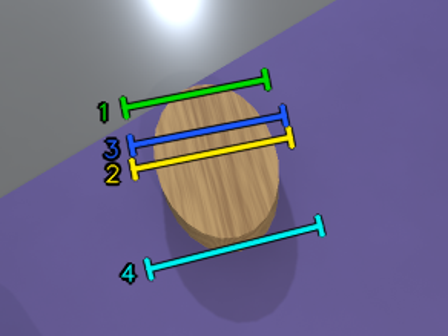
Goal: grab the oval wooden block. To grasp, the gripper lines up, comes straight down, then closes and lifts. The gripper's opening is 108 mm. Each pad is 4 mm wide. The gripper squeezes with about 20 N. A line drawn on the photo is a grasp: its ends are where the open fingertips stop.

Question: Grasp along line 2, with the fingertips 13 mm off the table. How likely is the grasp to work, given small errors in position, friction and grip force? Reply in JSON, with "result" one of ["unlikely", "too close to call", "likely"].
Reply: {"result": "likely"}
